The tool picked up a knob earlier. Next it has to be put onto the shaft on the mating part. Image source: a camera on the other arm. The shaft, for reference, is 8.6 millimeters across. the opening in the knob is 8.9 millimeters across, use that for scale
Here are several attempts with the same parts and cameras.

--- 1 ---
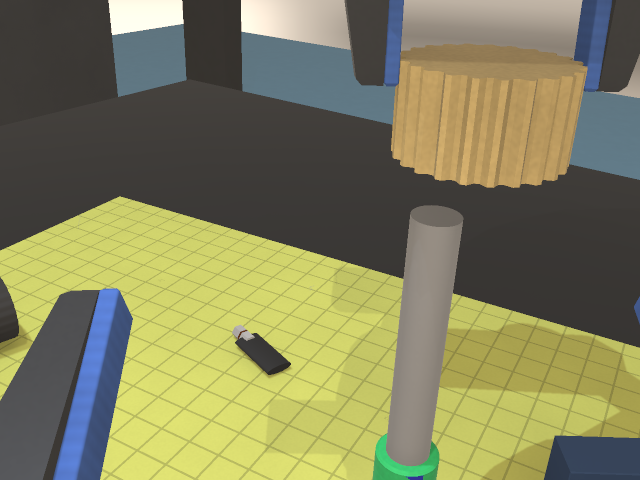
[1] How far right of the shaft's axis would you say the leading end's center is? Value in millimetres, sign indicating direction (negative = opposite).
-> 5
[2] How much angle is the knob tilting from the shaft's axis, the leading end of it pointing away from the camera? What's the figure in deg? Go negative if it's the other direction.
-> -0.5
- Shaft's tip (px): (436, 215)
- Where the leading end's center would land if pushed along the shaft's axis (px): (468, 218)
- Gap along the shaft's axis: 11 mm

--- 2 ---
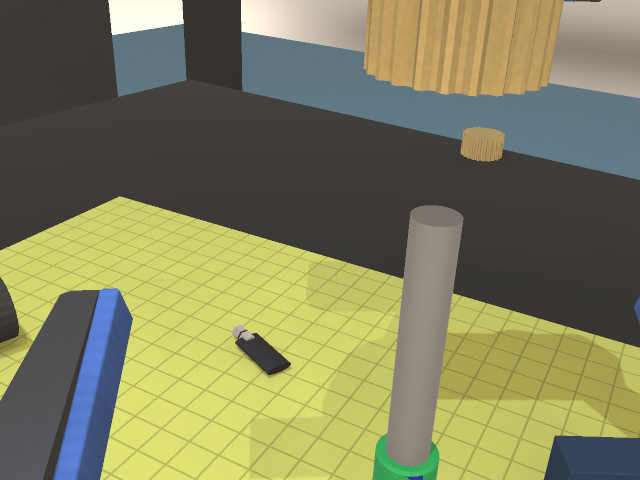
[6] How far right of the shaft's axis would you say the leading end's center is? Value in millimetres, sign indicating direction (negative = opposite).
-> 0
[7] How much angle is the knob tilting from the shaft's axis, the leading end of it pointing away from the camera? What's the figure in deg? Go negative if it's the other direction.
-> 0.0
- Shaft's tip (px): (436, 215)
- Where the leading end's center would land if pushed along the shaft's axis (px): (436, 215)
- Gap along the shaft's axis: 23 mm

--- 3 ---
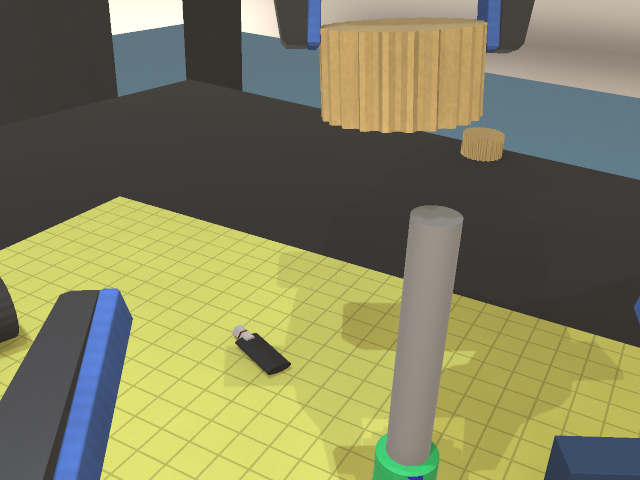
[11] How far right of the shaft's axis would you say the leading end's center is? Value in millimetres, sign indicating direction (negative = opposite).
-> -8
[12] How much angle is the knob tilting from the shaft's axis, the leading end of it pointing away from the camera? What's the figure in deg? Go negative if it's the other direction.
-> -3.8
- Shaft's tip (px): (436, 215)
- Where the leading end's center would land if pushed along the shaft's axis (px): (394, 187)
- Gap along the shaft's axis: 13 mm
